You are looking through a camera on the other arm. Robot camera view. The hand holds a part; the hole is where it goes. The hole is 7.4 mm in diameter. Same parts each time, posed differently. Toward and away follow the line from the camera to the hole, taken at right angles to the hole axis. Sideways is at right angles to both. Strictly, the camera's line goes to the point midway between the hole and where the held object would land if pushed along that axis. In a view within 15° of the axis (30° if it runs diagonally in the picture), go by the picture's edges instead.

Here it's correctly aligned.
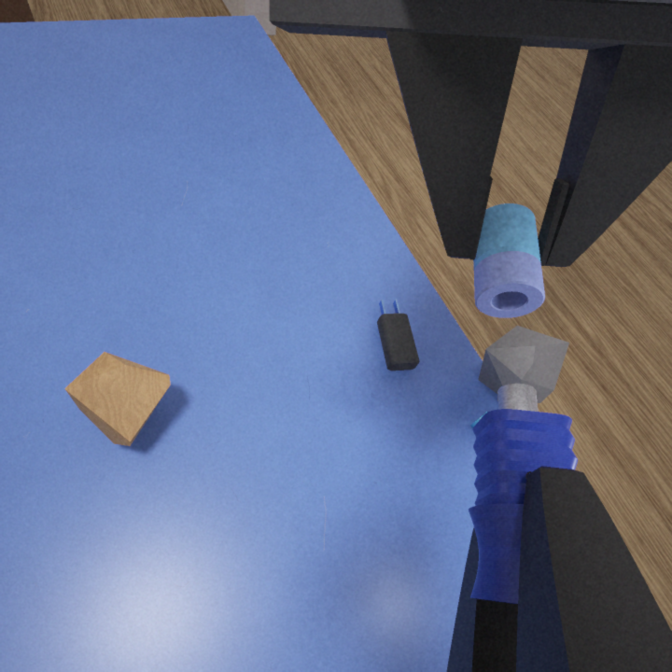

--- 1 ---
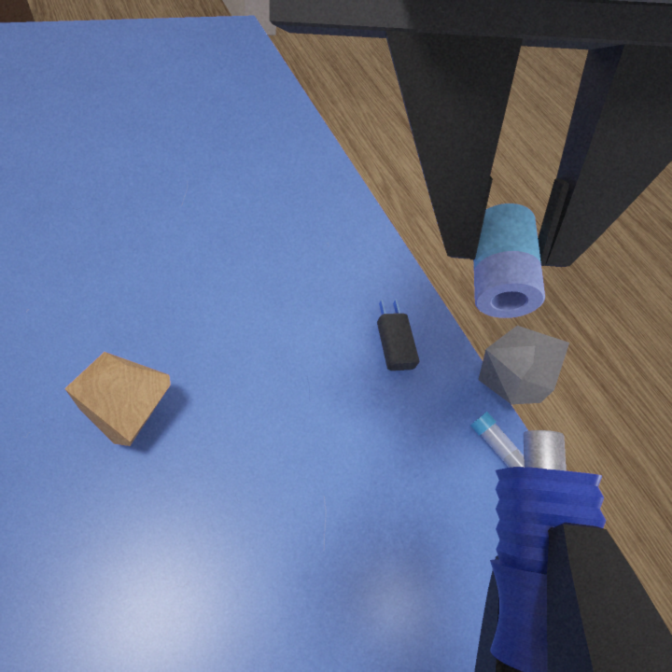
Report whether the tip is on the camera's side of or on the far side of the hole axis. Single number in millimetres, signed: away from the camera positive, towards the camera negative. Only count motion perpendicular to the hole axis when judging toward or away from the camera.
2.1
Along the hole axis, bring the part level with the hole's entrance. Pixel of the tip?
[529, 304]
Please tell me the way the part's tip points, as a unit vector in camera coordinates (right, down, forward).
[0.11, -0.94, 0.34]

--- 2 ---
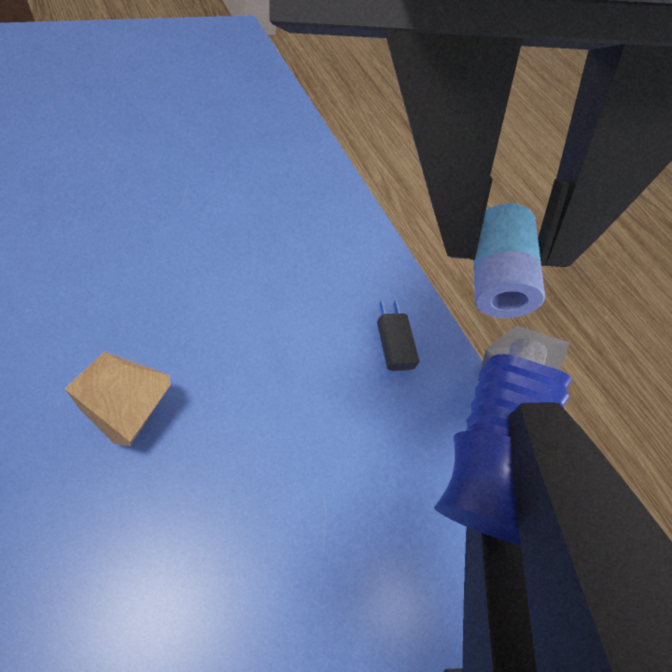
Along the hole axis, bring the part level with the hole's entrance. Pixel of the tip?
[524, 302]
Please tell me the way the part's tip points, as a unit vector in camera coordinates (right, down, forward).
[0.36, -0.84, 0.40]

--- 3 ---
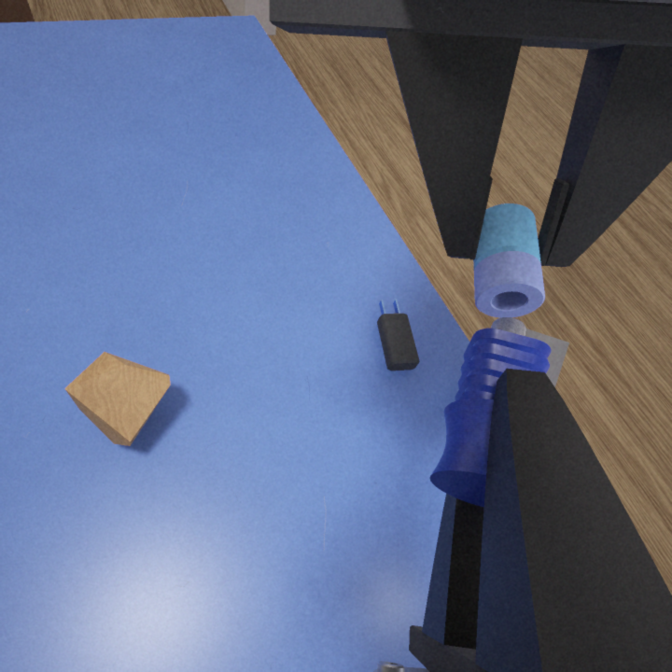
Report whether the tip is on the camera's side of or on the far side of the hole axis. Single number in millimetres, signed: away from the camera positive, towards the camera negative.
2.2
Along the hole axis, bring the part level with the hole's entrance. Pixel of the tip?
[507, 307]
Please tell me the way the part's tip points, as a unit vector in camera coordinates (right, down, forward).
[0.31, -0.81, 0.49]

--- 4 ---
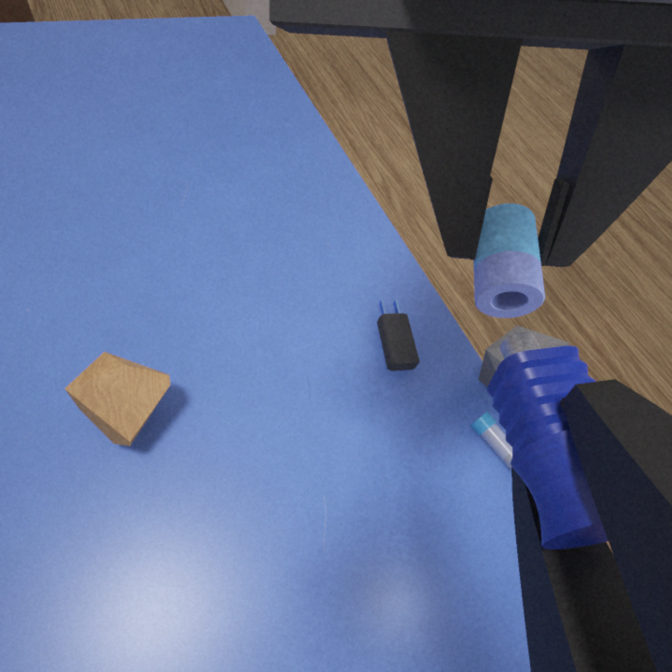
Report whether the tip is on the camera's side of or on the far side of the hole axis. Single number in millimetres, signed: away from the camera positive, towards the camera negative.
-2.0
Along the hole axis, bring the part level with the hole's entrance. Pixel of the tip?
[512, 296]
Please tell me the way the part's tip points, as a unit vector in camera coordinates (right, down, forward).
[-0.13, -0.79, 0.60]

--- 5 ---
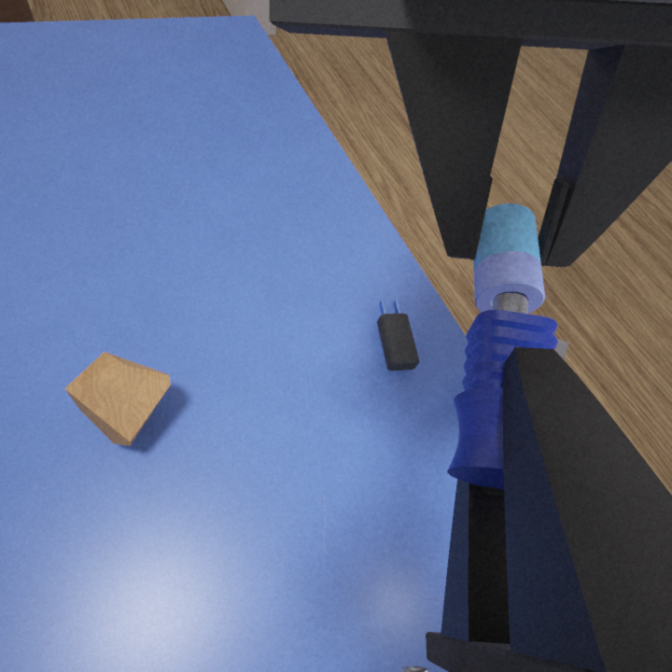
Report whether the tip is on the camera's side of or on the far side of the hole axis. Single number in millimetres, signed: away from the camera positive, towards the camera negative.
-3.9
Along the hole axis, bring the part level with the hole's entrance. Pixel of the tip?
[509, 291]
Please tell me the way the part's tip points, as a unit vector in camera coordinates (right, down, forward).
[0.19, -0.89, 0.42]

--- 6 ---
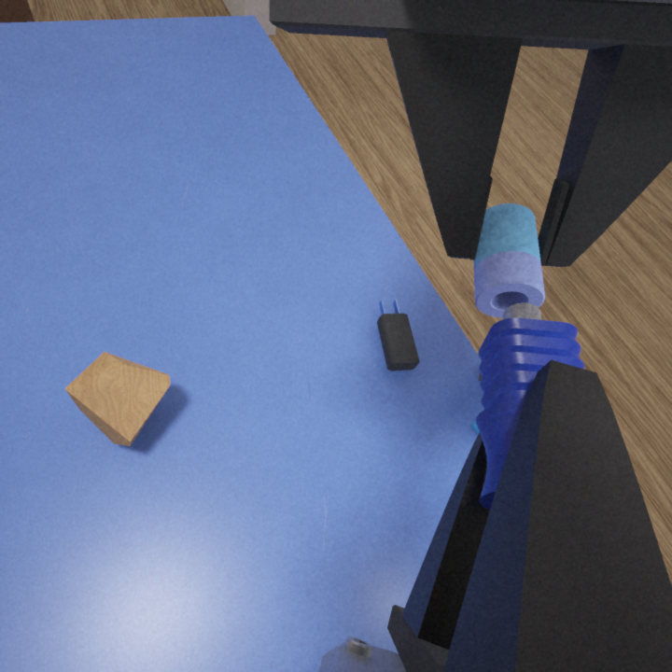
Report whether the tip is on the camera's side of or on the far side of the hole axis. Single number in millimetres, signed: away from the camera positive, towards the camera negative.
-6.3
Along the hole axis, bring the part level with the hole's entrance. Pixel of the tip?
[518, 284]
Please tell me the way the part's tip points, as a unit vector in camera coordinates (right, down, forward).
[0.12, -0.84, 0.53]

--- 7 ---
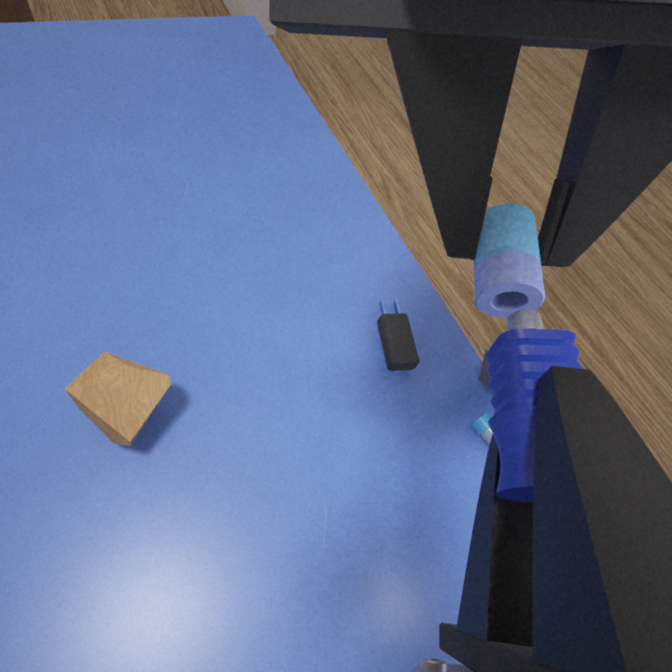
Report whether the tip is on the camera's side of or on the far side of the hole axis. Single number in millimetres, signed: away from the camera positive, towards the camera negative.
2.1
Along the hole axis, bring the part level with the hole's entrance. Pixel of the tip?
[522, 305]
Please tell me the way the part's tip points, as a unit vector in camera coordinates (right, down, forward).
[0.05, -0.89, 0.46]
